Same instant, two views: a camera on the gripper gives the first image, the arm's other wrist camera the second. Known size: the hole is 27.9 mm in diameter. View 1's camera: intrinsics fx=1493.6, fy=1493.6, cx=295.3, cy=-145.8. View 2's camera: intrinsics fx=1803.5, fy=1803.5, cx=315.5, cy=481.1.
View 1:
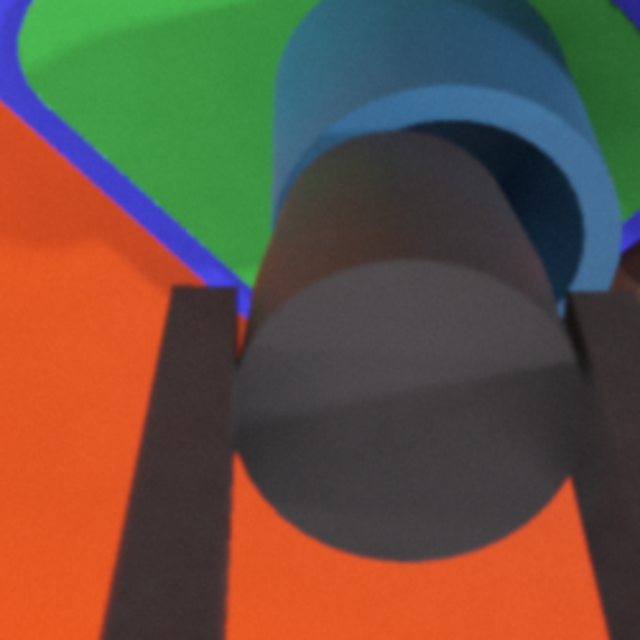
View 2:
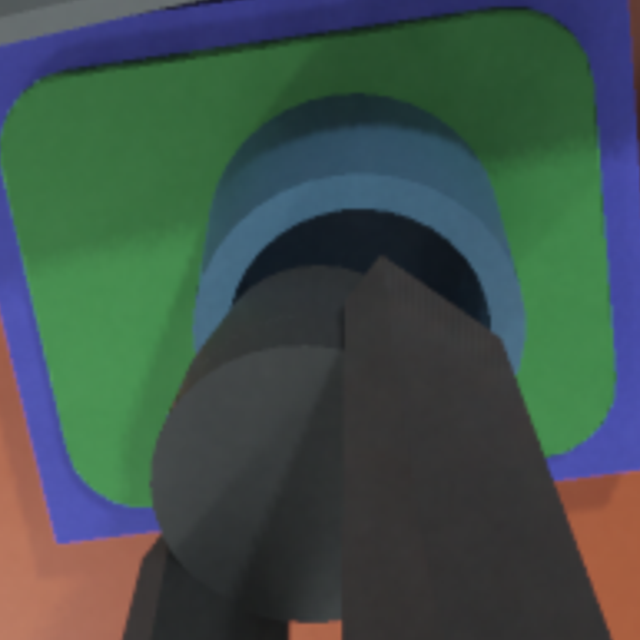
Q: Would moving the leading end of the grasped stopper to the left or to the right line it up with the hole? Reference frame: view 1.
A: Right
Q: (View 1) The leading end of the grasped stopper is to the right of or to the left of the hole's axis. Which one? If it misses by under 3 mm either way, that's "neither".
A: Left
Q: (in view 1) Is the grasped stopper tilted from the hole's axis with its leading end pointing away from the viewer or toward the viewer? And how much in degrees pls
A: Away, 3°
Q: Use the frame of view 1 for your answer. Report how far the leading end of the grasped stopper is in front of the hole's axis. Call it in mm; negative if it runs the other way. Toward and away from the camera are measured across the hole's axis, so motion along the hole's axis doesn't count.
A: 2.1
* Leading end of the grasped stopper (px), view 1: x=394, y=235
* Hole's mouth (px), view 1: x=446, y=242
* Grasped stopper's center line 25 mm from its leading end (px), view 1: x=406, y=394
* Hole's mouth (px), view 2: x=359, y=334
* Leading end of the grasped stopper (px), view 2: x=320, y=368
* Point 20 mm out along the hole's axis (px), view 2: x=363, y=415
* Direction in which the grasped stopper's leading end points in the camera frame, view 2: [0.05, -0.46, 0.89]
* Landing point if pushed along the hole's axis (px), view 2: x=320, y=365
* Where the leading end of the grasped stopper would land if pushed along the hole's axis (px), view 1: x=394, y=231
